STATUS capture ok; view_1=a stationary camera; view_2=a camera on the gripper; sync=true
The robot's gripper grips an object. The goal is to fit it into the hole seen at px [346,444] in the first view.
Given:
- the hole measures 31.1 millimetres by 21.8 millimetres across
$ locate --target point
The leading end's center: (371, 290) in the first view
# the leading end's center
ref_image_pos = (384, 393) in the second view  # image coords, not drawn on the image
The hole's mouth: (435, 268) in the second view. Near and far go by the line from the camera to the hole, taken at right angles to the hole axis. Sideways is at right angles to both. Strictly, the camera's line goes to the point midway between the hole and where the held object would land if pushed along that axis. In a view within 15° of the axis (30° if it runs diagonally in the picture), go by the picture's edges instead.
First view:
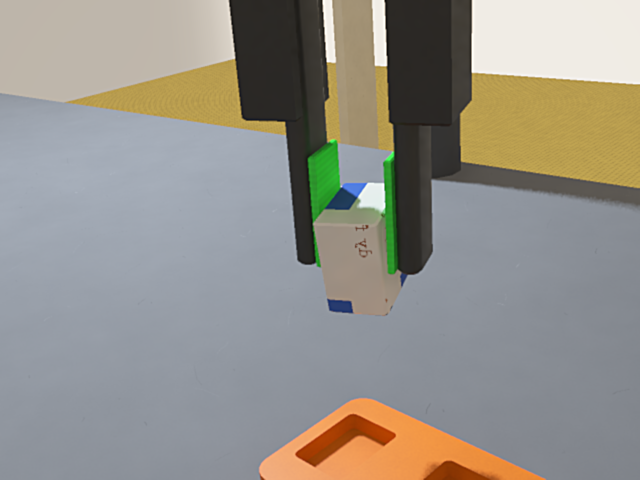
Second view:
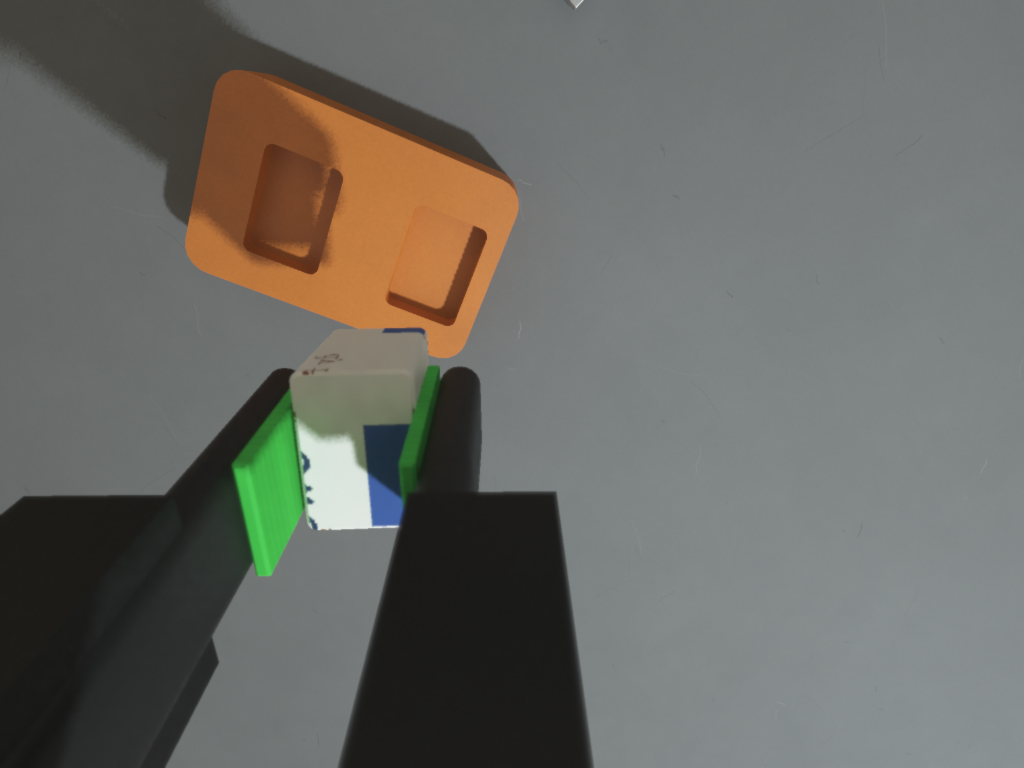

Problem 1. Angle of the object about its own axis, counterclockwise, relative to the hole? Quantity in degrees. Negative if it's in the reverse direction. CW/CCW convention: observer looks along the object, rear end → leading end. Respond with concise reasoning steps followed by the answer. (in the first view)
Across its leading end, its midline runs from (344, 288) to (398, 291)
Matched to the hole, that would run from (349, 282) to (393, 297)
So it's rolled about 23° counterclockwise
Answer: 23
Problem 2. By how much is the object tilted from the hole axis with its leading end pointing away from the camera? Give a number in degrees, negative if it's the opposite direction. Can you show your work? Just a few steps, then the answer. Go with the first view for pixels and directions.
If it were straight, the object would be seen about 63° from end-on
It's seen about 58° from end-on
Its rear end leans 63 - 58 = 5° towards the camera, so its leading end points away from the camera
Answer: 5
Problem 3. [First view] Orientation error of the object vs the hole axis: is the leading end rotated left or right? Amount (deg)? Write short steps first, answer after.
Leading end at (371, 290)
30 mm back along its center line: (359, 209)
If it were straight, that would be at (366, 205)
The difference has a component of 8.0 px left
At about 3.16 px/mm, that's 8.0 / 3.16 = 2.5 mm
Its rear end leans asin(2.5 / 30) = 5° that way, so its leading end points right
Answer: 5 degrees right
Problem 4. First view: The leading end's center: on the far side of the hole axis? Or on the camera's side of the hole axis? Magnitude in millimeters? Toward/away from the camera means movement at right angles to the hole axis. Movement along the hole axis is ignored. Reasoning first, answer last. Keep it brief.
The first view: leading end at (371, 290), hole at (346, 444)
The second view: leading end at (384, 393), hole at (435, 268)
Let g be the gap along the axis, d the offset away from the first view's camera, and s the offset to the right in the first view
s ≈ 11.6 mm
In the first view it looks 49.1 mm out along the axis: 0.79 g + 0.61 d - 0.02 s = 49.1
In the second view it looks 0.5 mm across the axis (right is positive): 0.72 d - 0.69 s = 0.5
Solving: g = 53.3 mm, d = 11.8 mm
Answer: 11.8 mm to the far side
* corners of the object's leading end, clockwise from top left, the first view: (357, 266), (409, 269), (386, 316), (330, 311)
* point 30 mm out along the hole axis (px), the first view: (340, 370)
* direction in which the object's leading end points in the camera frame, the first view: [0.15, 0.87, 0.46]
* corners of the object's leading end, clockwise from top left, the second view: (334, 331), (424, 329), (430, 450), (346, 453)
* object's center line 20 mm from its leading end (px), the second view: (369, 426)
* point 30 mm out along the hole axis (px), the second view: (422, 297)
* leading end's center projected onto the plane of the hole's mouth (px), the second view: (415, 318)
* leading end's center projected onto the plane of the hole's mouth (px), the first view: (377, 422)
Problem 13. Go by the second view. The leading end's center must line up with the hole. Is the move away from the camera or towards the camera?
towards
